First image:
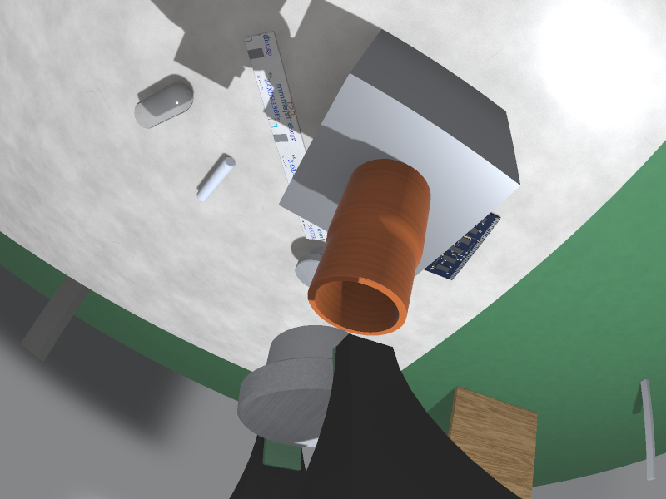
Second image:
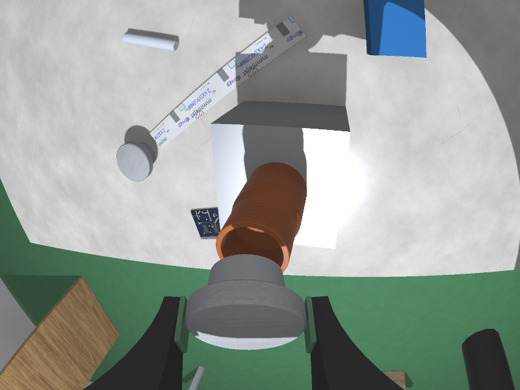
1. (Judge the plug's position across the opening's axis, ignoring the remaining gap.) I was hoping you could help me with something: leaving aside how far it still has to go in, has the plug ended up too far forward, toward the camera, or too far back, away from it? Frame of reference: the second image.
forward
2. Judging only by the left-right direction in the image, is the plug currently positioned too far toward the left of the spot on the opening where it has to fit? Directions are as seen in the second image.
No
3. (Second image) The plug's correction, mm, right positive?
-2 mm
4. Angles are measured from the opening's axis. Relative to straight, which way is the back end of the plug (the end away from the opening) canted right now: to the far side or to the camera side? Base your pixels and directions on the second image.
Far side
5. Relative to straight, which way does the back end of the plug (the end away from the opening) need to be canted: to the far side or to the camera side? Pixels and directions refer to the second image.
Camera side
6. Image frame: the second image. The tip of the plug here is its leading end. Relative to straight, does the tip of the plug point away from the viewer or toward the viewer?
toward
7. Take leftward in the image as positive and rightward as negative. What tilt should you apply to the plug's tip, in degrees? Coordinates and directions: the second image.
-17°
